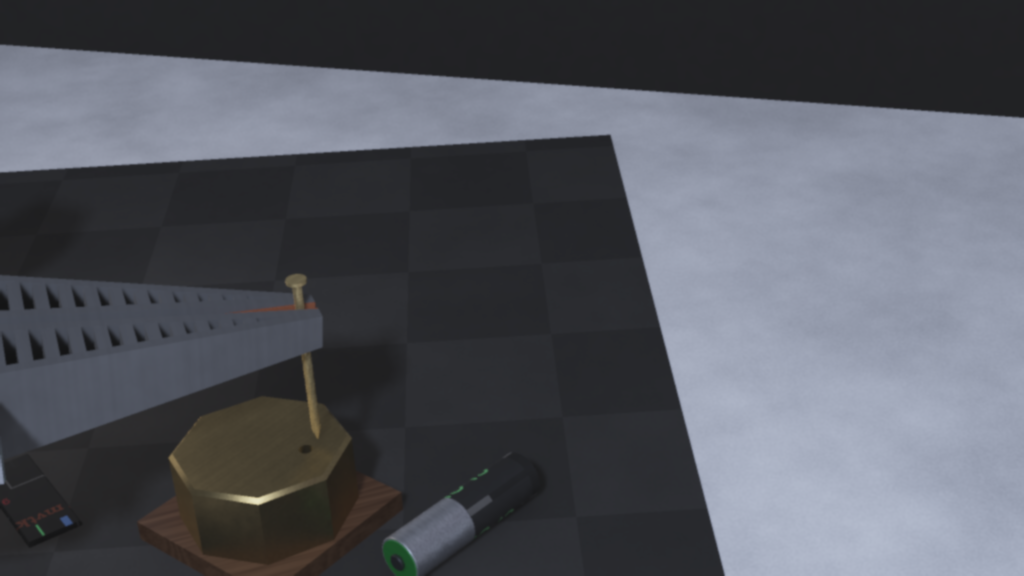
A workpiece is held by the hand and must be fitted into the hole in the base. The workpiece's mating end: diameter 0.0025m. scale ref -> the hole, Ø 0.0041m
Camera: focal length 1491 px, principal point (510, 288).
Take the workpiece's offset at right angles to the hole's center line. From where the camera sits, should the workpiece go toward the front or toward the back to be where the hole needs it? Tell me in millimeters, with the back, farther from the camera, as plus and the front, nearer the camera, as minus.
-2.0 mm

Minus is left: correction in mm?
-3.6 mm

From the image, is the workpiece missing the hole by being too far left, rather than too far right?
No
